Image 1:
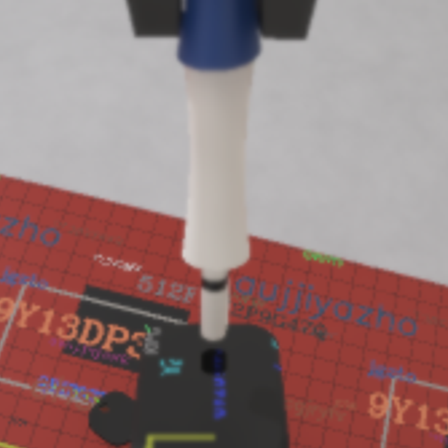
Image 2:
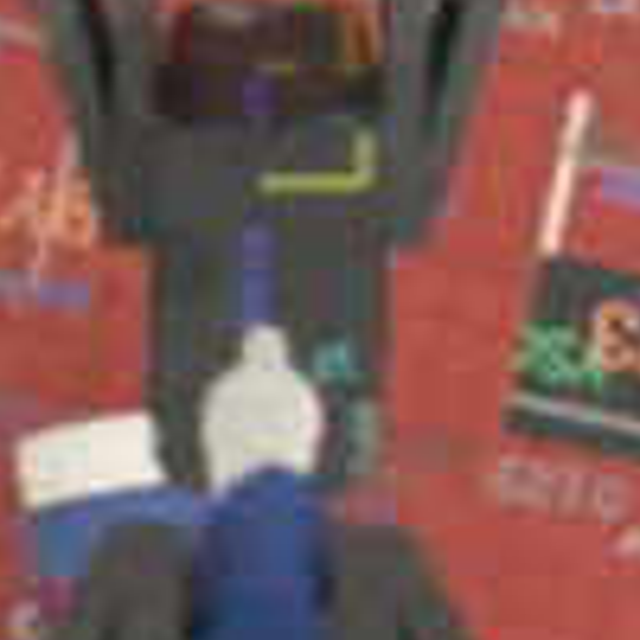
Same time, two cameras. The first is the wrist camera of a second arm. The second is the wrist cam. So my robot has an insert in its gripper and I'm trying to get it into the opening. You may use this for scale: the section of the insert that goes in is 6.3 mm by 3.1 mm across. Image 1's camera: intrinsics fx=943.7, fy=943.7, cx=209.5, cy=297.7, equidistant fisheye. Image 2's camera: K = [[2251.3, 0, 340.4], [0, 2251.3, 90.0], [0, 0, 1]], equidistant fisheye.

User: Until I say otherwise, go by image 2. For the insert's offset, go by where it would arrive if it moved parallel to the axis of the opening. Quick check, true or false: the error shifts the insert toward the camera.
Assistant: True

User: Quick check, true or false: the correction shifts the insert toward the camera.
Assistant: False

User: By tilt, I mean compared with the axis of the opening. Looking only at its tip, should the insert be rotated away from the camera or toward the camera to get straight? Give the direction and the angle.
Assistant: Toward the camera, 1.6°

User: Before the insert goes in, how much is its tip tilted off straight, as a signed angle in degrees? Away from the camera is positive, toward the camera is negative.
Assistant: +1.6°
